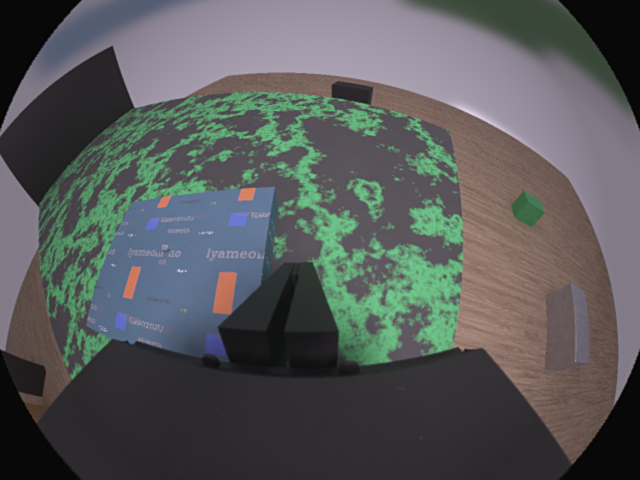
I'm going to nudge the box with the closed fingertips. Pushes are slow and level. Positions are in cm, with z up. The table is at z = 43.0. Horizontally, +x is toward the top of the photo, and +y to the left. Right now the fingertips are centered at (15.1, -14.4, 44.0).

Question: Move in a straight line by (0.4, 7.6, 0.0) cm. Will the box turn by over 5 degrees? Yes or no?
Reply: No
